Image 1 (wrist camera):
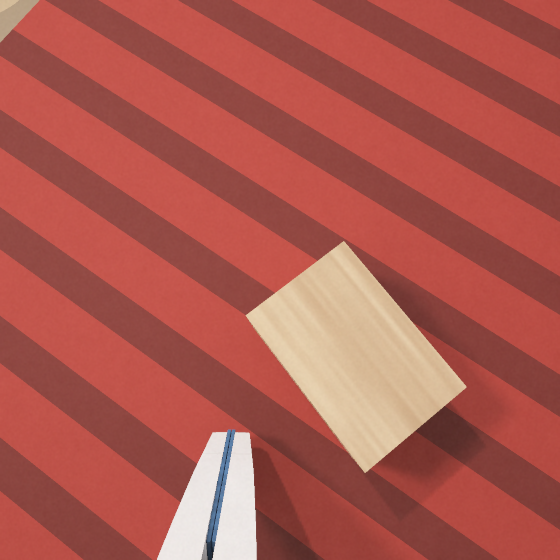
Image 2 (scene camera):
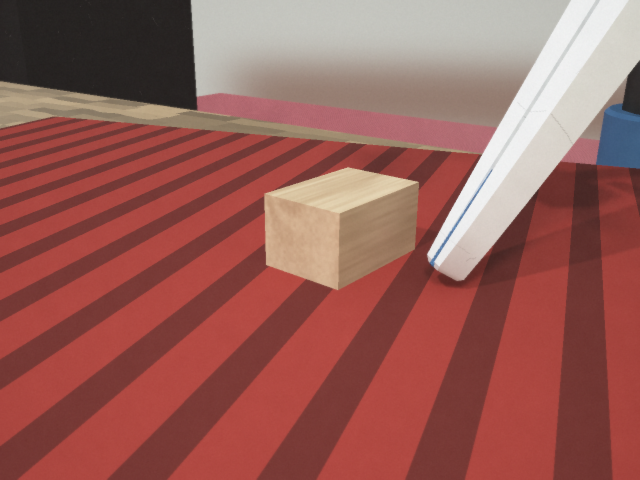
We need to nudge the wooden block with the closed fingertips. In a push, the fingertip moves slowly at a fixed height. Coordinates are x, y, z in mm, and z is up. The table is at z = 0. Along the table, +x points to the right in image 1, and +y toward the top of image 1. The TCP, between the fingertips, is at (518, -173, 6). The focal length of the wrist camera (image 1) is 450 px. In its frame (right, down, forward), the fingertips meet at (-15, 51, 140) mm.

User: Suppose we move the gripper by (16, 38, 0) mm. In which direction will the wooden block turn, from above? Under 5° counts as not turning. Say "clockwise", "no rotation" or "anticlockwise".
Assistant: clockwise
